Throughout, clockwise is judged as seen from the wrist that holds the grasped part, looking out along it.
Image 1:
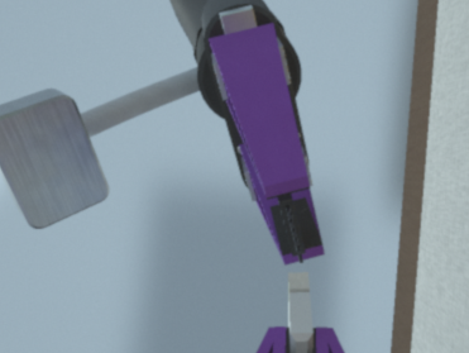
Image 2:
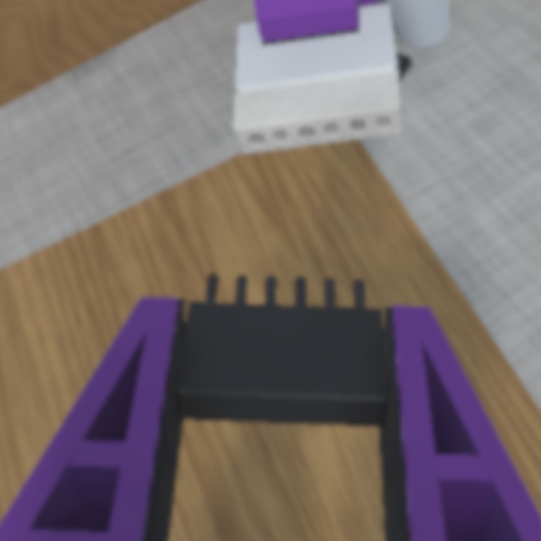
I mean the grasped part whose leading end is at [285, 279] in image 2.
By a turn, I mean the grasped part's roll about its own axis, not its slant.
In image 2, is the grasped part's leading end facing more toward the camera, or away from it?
Away
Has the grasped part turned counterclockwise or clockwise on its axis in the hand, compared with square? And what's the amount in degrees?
0 deg
